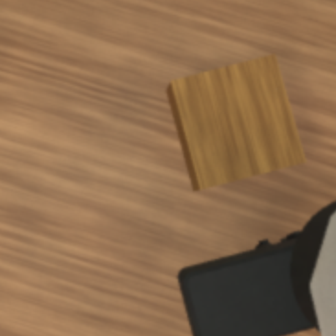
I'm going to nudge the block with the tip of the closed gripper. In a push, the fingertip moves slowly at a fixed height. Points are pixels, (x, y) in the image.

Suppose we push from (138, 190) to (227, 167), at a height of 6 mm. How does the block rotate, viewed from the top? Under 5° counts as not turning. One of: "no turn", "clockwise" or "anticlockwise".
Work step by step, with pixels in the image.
In the image, it goes mostly right.
The center of mass is at (232, 124).
The push's line passes below the center of mass.
Pushing right, below the center of mass, turns it counterclockwise.
Answer: anticlockwise
